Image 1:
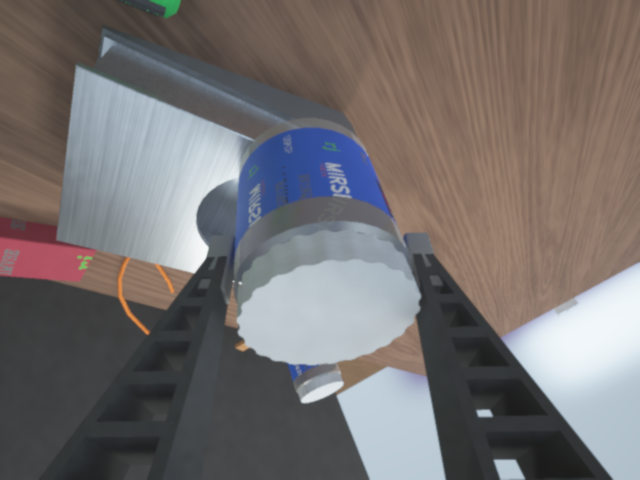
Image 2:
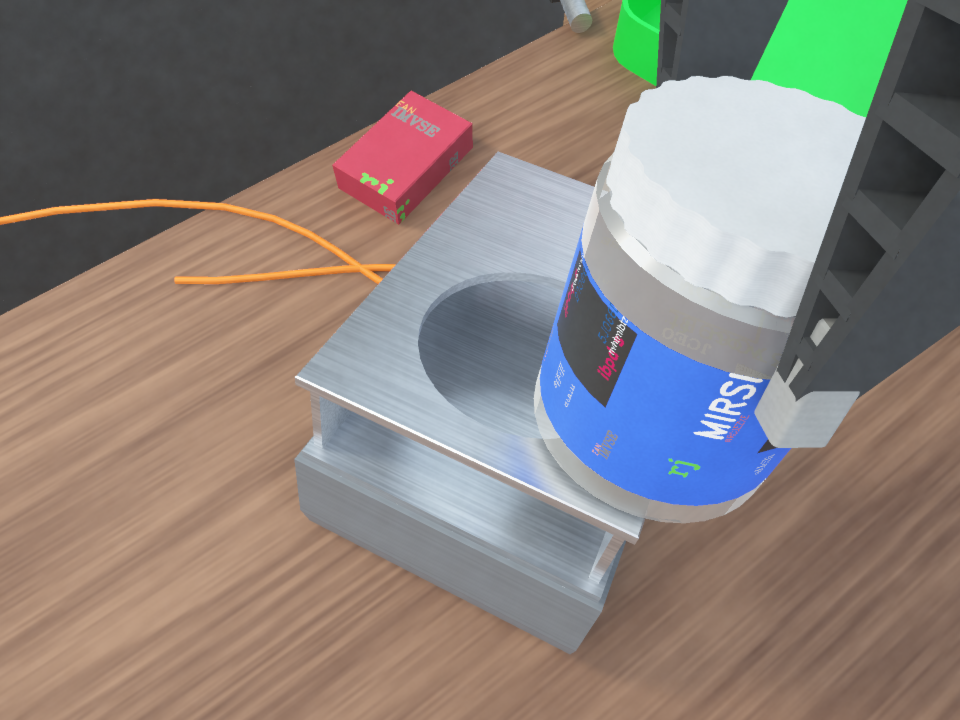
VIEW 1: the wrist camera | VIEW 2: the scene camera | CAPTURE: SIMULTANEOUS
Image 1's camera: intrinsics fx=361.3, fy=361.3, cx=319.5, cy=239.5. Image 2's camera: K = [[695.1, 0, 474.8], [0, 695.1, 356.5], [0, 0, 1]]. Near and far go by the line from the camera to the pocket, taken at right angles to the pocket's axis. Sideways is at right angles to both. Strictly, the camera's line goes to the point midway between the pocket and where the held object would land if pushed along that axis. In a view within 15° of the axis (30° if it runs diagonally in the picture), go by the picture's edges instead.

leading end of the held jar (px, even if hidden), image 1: [305, 177]
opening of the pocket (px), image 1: [258, 225]
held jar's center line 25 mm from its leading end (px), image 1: [311, 210]
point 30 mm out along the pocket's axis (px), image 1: [258, 266]
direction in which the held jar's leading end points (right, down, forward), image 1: [-0.13, -0.70, 0.70]
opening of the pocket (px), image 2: [529, 346]
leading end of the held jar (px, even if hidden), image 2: [648, 419]
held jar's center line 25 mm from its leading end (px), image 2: [679, 360]
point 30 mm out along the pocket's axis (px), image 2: [550, 269]
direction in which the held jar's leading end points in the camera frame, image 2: [-0.12, 0.66, 0.74]
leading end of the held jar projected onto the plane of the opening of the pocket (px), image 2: [647, 421]
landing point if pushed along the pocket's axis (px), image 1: [305, 177]

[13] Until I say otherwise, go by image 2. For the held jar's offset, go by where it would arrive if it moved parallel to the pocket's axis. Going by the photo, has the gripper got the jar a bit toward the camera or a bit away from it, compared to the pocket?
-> A bit toward the camera, 11 mm.

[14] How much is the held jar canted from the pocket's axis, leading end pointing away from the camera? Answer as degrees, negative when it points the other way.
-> +1

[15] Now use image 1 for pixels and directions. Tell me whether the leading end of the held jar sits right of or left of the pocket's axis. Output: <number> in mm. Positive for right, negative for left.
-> +26

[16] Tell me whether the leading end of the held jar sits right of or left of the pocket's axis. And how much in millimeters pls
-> 26 mm right
